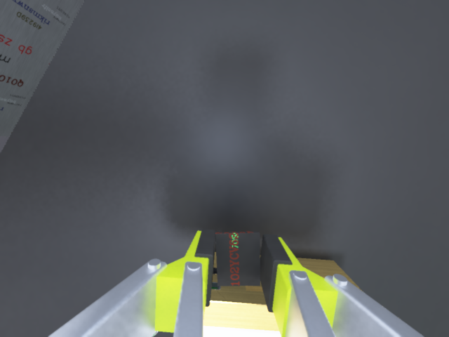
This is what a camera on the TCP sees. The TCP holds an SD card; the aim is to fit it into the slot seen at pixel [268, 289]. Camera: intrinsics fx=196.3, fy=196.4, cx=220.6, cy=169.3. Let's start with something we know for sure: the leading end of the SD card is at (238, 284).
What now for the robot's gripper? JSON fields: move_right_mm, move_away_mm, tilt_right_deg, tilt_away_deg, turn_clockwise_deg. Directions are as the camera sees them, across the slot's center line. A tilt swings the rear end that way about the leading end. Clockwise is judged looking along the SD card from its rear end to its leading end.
{"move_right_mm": 16.5, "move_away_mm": 4.7, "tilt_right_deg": 6, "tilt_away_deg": 4, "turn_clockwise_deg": -1}
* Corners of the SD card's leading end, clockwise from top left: (217, 283), (259, 283), (260, 285), (217, 286)
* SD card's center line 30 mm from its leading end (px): (237, 235)
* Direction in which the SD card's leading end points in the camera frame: [0.04, 0.99, 0.17]
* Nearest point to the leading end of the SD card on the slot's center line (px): (268, 285)
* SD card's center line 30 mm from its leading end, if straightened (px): (243, 234)
